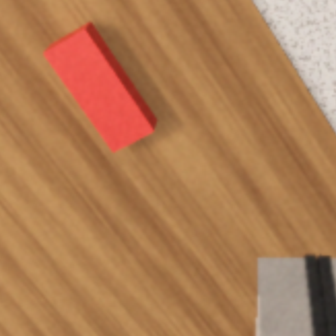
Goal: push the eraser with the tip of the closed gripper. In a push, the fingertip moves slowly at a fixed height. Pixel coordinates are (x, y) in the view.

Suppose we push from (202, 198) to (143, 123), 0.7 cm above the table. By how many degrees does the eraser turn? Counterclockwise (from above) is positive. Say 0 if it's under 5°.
0
